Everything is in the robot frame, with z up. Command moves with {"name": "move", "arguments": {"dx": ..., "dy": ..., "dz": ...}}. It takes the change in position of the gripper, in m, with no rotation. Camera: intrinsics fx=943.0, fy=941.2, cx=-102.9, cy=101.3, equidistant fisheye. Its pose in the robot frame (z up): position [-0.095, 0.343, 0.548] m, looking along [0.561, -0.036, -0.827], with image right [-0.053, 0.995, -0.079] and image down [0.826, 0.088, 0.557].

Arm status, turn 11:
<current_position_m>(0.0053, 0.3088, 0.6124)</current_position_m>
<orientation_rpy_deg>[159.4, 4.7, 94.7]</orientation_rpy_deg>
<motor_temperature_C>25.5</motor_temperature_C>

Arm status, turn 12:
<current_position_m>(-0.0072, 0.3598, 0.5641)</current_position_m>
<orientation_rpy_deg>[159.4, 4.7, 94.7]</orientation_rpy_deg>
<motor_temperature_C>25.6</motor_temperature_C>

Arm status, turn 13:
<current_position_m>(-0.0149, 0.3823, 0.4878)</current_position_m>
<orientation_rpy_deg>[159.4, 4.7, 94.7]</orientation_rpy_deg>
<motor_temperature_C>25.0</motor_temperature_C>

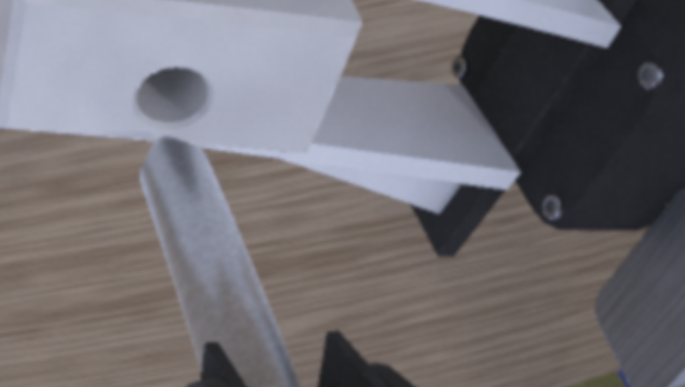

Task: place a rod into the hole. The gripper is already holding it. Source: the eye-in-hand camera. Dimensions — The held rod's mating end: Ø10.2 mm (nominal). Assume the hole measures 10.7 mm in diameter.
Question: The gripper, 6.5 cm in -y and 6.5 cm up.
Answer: {"name": "move", "arguments": {"dx": 0.0000, "dy": -0.0650, "dz": 0.0650}}
